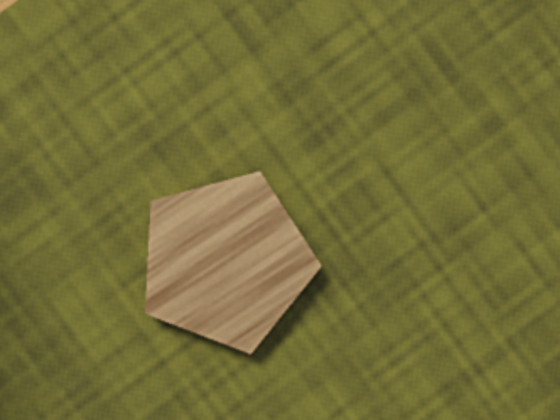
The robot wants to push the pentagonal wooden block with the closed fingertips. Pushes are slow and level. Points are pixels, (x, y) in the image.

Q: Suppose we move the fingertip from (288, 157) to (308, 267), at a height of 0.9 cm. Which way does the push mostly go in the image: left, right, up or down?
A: down

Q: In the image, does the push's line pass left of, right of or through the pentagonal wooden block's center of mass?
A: Right of it

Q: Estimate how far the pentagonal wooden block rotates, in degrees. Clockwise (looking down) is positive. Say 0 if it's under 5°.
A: 18
